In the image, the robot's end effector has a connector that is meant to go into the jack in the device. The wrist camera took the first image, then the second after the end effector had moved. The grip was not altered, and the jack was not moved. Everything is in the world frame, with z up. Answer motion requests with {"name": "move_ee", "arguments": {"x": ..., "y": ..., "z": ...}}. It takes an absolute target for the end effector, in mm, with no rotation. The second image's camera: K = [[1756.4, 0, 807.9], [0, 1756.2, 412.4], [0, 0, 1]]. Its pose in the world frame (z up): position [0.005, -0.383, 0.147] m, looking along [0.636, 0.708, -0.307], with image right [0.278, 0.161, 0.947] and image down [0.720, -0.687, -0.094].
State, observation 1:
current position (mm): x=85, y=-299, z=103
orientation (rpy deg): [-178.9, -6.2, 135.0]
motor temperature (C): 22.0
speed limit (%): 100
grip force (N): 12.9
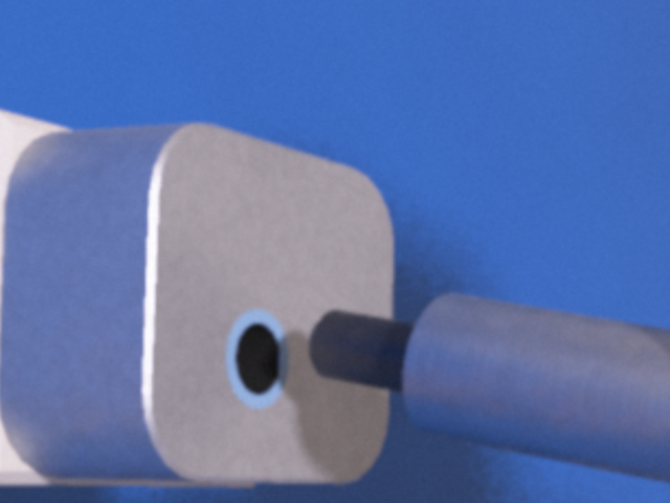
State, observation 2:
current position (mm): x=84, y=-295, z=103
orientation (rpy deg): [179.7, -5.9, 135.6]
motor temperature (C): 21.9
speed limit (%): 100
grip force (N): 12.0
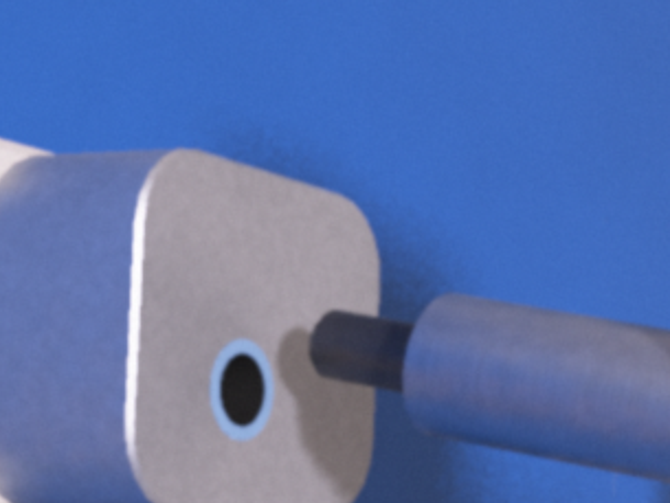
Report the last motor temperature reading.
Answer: 21.9 C
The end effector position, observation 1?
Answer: x=85, y=-299, z=103
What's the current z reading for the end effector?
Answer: 103
